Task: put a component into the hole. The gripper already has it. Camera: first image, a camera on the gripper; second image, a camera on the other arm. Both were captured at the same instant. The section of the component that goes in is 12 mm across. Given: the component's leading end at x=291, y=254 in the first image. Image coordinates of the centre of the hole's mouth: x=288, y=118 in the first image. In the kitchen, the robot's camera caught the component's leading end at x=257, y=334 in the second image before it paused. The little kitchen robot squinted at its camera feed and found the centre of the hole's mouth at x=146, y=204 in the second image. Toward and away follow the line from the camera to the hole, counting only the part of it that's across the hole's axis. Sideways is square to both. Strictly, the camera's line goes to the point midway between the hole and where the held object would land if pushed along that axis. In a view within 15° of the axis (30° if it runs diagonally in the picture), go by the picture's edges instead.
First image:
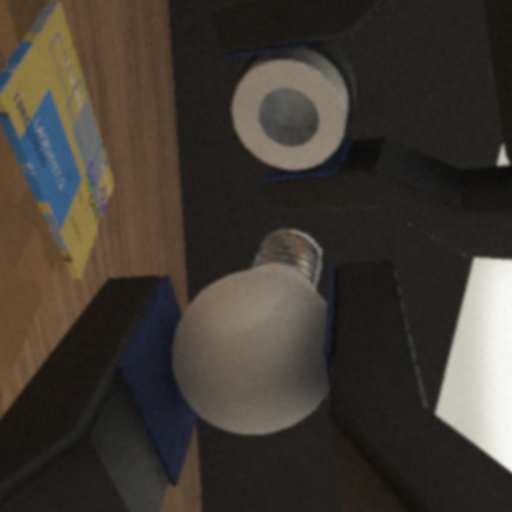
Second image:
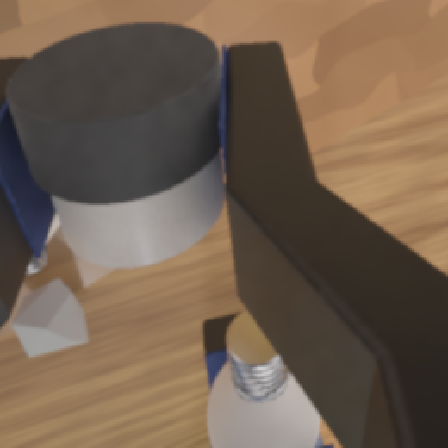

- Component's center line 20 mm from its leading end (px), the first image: x=268, y=322
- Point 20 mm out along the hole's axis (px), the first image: x=274, y=152
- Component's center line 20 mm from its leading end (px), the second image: x=262, y=393
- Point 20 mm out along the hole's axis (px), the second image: x=164, y=289
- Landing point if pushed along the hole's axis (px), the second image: x=244, y=200
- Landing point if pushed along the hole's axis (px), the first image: x=310, y=180

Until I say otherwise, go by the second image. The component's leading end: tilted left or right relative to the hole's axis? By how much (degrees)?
0.1° right

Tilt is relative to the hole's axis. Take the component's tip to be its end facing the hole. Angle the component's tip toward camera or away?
away

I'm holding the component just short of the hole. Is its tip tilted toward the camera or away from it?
Toward the camera.

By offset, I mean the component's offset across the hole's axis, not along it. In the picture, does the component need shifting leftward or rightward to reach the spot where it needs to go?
It needs shifting leftward.

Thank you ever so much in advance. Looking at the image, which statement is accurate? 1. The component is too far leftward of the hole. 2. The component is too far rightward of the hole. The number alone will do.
2
